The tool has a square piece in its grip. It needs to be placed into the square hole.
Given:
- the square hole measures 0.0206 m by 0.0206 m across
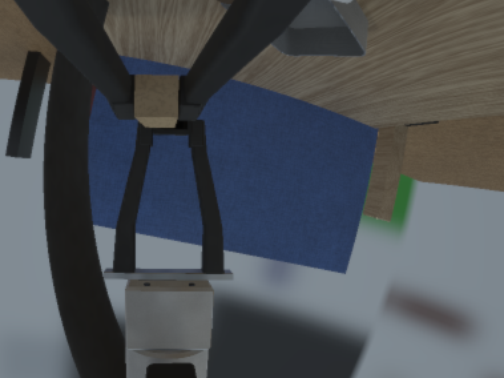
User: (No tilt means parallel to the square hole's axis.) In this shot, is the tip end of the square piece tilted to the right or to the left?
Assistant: It's tilted to the right.

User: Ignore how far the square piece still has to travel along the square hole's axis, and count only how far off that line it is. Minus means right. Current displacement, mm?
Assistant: 9.2 mm

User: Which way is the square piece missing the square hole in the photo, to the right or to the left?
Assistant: It's missing it to the left.
